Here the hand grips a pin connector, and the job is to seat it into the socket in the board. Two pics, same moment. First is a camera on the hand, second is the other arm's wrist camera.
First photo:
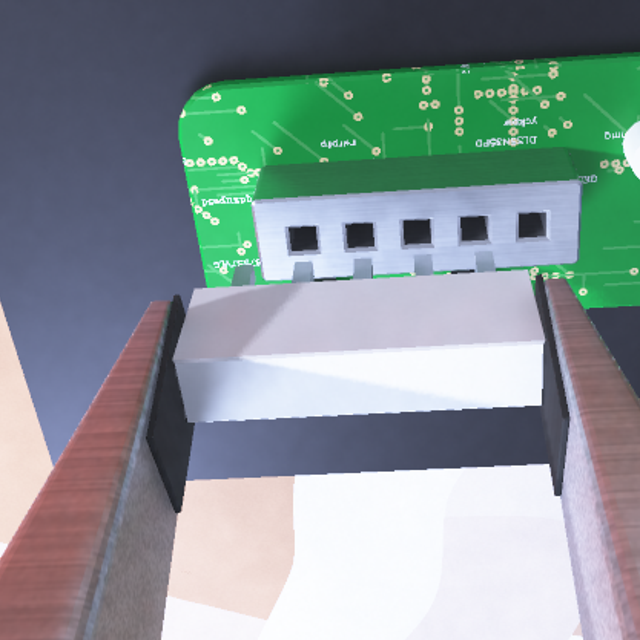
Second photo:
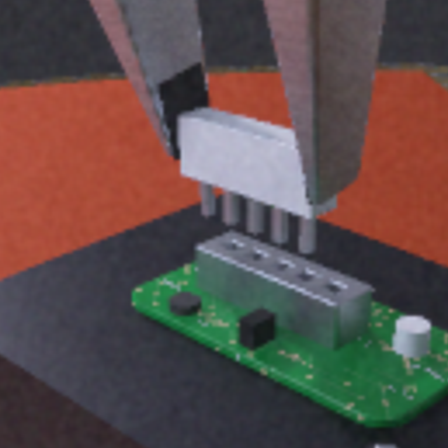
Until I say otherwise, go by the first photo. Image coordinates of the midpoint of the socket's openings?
(417, 233)
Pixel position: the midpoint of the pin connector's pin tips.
(363, 265)
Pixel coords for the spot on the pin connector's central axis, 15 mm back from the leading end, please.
(361, 329)
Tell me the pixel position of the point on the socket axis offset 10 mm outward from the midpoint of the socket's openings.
(419, 270)
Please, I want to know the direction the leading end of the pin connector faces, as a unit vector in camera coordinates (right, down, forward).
[0.02, -0.51, 0.86]
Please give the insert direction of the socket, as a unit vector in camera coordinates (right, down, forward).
[0.02, -0.51, 0.86]
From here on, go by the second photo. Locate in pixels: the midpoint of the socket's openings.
(280, 264)
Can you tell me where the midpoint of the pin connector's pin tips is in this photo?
(255, 231)
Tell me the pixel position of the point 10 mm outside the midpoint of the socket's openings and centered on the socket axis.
(281, 225)
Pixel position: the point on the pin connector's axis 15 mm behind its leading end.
(255, 171)
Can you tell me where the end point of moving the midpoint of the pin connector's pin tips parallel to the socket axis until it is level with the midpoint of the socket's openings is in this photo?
(255, 256)
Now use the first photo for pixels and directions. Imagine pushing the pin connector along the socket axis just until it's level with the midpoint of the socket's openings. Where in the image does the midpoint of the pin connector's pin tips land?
(364, 242)
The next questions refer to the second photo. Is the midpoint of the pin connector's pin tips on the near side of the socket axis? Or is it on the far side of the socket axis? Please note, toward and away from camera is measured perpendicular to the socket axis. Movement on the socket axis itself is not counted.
far side
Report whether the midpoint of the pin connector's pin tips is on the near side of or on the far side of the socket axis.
far side
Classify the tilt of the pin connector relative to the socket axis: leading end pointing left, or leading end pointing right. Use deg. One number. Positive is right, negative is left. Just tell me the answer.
0
